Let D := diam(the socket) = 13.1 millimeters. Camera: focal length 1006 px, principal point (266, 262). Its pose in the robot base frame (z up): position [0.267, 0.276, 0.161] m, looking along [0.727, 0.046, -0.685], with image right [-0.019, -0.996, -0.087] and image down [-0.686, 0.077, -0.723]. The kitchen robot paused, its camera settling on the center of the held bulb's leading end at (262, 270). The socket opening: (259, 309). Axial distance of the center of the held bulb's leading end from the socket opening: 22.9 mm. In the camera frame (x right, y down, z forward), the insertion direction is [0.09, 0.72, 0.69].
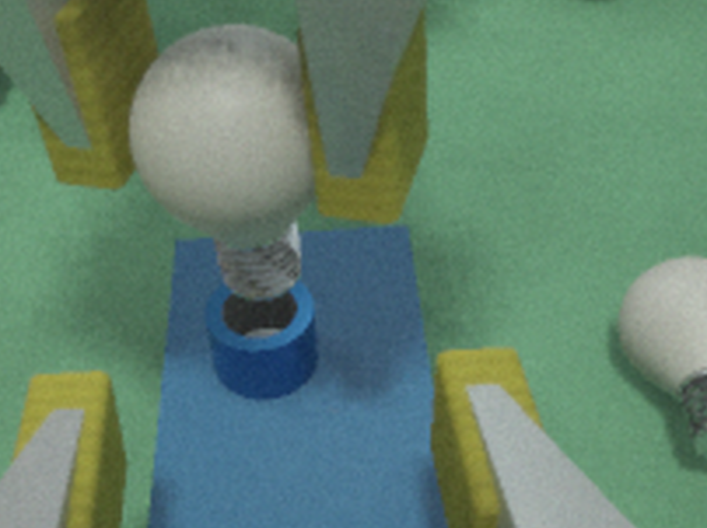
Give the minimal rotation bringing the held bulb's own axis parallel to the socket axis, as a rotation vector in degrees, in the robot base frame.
[2, 6, 0]
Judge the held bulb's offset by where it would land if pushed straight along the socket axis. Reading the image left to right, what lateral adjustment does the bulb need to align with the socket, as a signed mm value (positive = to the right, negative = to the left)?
-1 mm
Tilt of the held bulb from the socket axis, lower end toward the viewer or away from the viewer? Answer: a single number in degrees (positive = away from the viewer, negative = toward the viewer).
6
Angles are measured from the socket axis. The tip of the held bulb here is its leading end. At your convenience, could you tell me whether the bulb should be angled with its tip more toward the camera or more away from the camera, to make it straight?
Toward
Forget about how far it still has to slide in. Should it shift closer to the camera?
No
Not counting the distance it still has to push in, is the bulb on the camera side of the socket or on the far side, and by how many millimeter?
On the camera side, 14 mm.
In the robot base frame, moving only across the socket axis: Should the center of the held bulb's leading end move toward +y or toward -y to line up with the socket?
+y
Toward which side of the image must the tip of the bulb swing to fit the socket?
Left
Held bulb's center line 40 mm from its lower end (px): (218, 51)
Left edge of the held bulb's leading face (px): (223, 276)
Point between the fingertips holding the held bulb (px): (240, 160)
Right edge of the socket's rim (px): (296, 304)
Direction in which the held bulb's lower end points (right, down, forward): [0.12, 0.64, 0.76]
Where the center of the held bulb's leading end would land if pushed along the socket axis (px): (275, 372)
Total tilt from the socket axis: 7 degrees
